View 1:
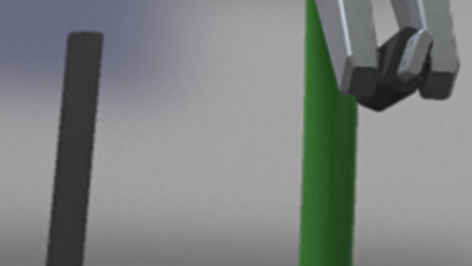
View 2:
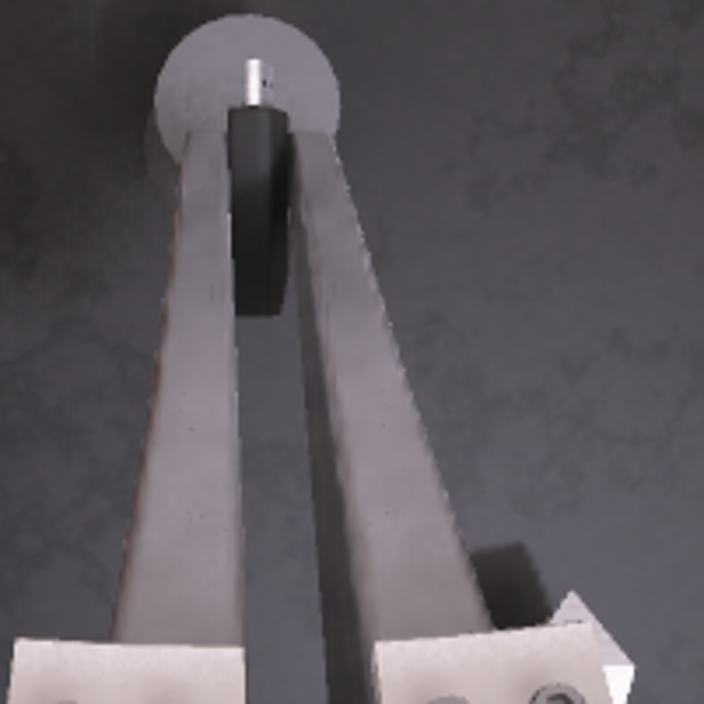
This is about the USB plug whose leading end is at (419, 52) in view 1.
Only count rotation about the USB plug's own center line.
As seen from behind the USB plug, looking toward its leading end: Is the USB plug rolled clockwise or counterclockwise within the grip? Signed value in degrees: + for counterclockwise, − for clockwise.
19
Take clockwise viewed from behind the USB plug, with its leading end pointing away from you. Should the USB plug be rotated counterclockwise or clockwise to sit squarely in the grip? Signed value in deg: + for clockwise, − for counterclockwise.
19
